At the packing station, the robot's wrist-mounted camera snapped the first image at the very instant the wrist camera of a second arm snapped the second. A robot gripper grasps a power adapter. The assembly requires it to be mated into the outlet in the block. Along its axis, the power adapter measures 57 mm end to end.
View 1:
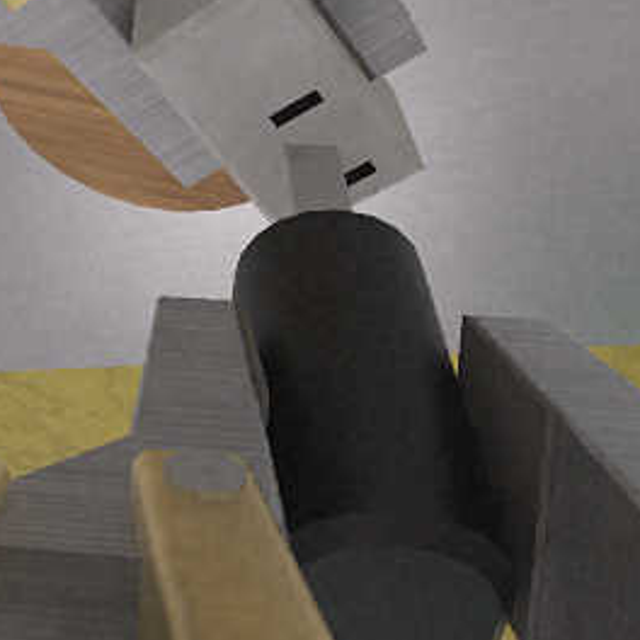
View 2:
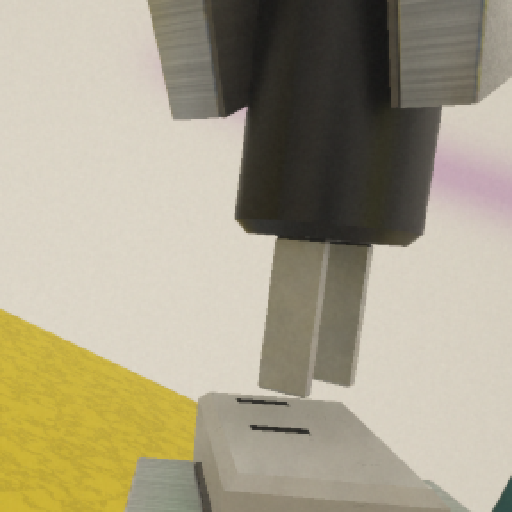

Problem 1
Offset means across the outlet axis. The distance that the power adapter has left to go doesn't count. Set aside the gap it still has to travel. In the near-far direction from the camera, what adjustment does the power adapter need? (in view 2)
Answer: Move it nearer the camera.
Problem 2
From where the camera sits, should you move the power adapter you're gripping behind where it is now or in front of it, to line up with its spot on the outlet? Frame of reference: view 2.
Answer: In front
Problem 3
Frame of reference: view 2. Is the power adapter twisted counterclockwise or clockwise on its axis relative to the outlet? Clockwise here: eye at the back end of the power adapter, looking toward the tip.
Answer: Clockwise
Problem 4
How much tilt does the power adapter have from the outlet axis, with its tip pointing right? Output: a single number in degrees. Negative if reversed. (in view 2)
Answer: -1
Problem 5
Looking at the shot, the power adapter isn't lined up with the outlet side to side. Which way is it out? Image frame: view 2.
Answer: Right
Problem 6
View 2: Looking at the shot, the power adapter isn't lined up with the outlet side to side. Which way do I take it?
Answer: Left
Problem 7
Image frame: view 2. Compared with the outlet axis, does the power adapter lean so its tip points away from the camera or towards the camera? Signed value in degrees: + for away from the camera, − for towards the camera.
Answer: -1
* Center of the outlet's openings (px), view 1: (323, 144)
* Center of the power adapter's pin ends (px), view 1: (304, 189)
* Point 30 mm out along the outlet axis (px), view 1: (362, 303)
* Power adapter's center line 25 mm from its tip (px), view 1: (328, 332)
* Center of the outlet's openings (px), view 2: (270, 414)
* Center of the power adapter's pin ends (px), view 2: (307, 387)
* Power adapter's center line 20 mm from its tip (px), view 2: (327, 231)
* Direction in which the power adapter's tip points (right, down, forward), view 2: [-0.09, 0.99, 0.14]
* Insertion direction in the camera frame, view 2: [-0.06, 0.99, 0.15]
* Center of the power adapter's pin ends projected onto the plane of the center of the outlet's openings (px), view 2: (304, 412)
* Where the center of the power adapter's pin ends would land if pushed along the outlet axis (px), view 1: (301, 174)
